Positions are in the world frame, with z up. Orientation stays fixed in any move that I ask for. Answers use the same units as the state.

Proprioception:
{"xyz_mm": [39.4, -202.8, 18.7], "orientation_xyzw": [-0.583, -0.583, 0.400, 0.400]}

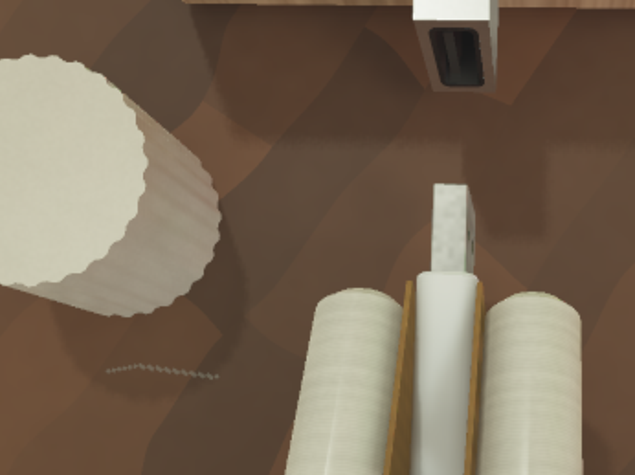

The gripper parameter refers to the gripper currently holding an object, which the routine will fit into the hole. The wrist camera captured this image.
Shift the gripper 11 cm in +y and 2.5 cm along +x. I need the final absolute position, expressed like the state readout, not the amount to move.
[64.4, -92.8, 18.7]
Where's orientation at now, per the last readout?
[-0.583, -0.583, 0.400, 0.400]
